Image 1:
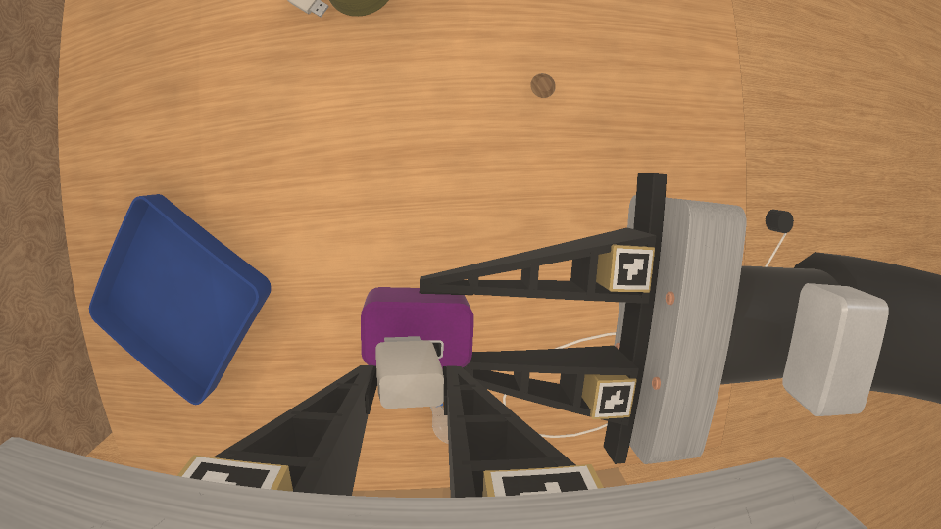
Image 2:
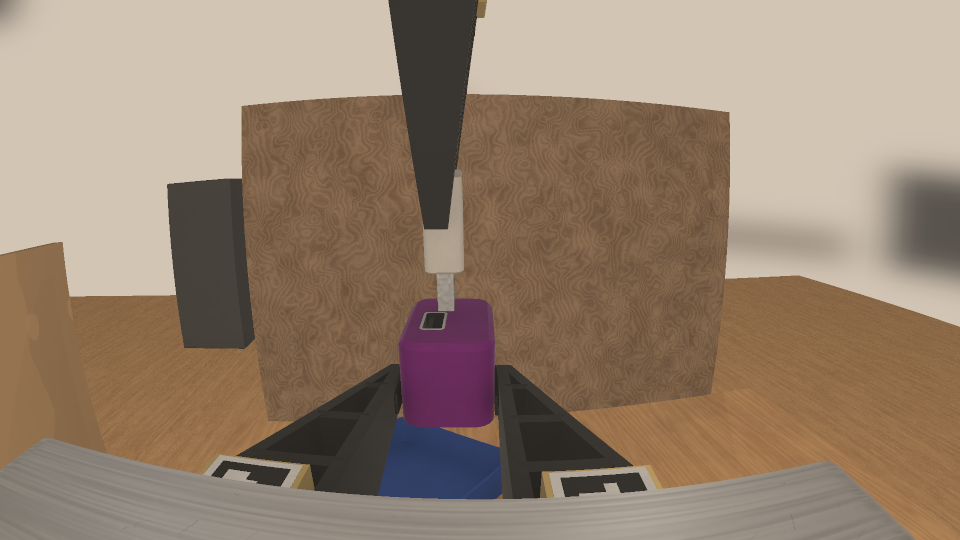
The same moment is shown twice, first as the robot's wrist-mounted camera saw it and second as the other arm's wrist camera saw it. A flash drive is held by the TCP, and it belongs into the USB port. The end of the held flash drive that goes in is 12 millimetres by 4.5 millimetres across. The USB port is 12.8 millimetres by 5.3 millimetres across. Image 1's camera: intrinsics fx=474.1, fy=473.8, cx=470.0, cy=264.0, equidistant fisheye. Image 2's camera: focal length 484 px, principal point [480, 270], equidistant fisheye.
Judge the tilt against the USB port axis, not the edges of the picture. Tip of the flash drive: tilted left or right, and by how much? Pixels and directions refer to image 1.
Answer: Left by 5°
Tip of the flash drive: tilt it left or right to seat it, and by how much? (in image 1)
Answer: Right by 5°
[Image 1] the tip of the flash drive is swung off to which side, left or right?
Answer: left
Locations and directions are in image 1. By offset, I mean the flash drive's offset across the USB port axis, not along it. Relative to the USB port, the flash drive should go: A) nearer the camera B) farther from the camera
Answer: B
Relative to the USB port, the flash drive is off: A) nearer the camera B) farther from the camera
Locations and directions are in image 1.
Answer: A
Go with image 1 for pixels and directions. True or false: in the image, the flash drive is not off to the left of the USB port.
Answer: False
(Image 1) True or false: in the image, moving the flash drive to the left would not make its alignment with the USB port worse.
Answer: False
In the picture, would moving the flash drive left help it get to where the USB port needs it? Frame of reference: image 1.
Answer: No
